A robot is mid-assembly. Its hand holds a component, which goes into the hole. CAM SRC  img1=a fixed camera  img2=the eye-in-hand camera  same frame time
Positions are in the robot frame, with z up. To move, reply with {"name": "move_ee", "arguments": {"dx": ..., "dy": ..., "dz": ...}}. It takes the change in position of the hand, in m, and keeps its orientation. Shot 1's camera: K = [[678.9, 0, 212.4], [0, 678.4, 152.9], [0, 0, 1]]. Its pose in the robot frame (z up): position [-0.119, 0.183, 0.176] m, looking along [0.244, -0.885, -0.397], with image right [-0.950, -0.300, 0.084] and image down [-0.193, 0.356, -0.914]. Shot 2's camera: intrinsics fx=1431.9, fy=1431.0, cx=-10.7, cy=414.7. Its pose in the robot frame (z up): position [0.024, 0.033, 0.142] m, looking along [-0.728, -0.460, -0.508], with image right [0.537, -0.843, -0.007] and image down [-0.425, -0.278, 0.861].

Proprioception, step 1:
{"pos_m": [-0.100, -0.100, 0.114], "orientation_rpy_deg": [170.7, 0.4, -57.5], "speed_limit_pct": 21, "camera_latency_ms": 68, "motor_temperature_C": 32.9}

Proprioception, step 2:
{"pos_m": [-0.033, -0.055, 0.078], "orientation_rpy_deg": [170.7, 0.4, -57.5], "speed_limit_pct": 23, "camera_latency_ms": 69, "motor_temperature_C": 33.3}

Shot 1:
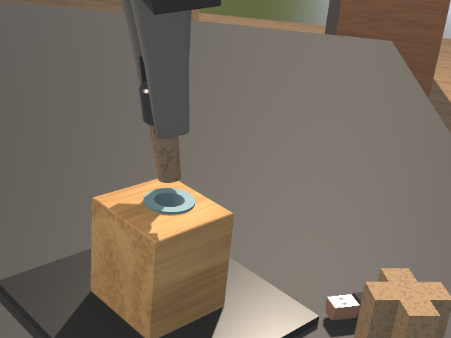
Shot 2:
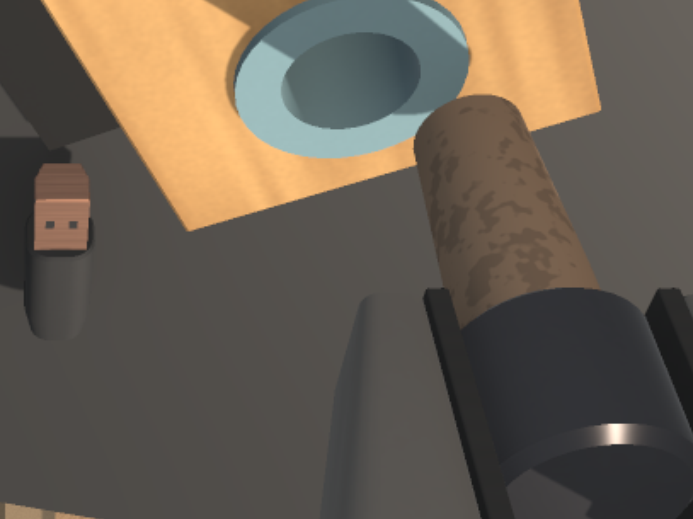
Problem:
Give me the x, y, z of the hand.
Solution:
[-0.033, -0.055, 0.078]
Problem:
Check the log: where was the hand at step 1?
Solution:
[-0.100, -0.100, 0.114]
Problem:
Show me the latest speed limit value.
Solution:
23%
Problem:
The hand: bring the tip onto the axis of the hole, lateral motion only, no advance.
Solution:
{"name": "move_ee", "arguments": {"dx": -0.004, "dy": 0.010, "dz": 0.000}}
